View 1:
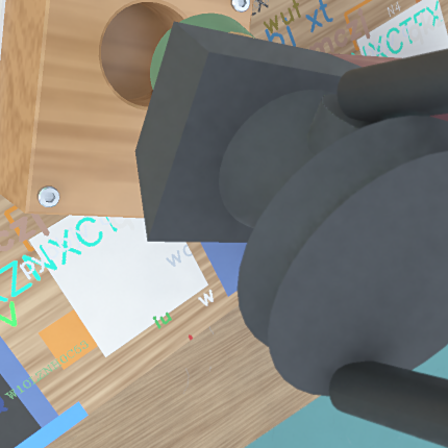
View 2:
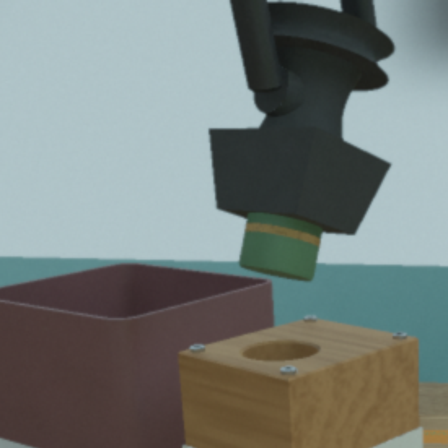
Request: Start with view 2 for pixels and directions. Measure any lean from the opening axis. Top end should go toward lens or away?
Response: toward
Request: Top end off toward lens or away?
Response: away
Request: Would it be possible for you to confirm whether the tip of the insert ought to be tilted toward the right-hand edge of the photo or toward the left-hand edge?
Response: It ought to be tilted toward the right-hand edge.
